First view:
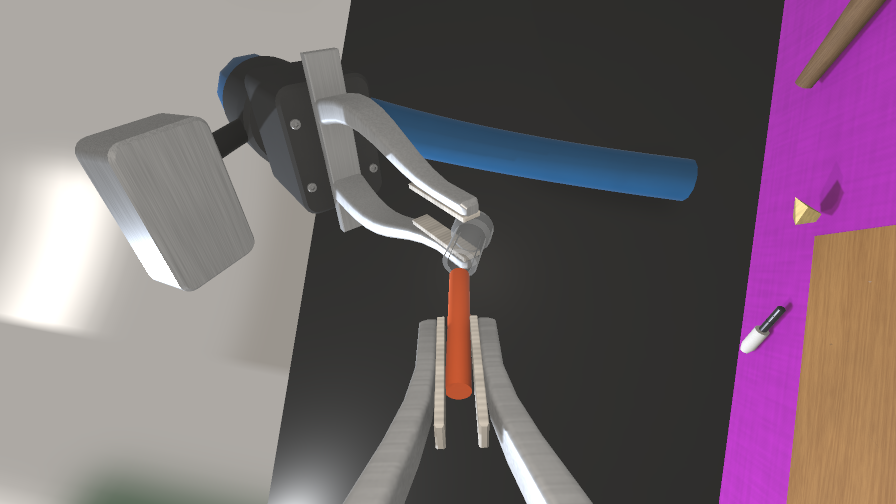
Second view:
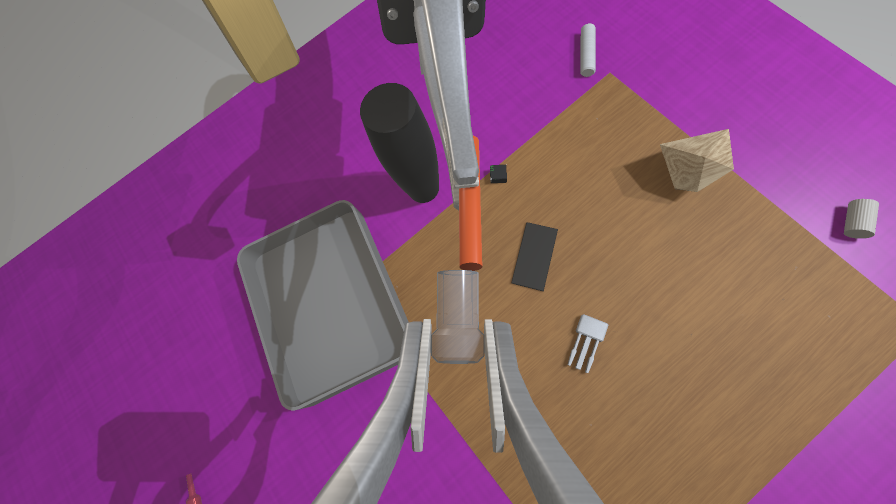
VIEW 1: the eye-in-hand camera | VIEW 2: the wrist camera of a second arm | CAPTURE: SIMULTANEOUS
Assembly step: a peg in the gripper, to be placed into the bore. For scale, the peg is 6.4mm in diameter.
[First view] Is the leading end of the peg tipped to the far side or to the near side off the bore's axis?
far side
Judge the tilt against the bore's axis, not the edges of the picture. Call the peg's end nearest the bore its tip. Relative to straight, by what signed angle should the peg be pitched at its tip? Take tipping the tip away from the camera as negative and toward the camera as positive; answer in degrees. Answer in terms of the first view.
+4.1°
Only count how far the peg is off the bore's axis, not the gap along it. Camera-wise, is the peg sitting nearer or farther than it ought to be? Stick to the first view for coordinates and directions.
farther
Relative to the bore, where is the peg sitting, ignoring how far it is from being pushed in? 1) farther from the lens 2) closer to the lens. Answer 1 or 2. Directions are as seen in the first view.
1
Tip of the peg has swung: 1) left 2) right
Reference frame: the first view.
1
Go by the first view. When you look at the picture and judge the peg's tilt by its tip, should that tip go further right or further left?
The tip should go further right.
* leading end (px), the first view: (459, 275)
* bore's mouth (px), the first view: (459, 263)
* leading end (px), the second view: (470, 266)
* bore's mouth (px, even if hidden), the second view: (457, 272)
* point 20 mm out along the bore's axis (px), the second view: (457, 203)
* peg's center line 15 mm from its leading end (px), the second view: (470, 219)
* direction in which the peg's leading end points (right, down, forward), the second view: [-0.01, 0.92, -0.40]
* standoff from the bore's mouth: 1.7 mm
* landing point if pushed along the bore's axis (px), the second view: (470, 272)
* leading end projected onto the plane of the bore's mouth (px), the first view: (460, 272)
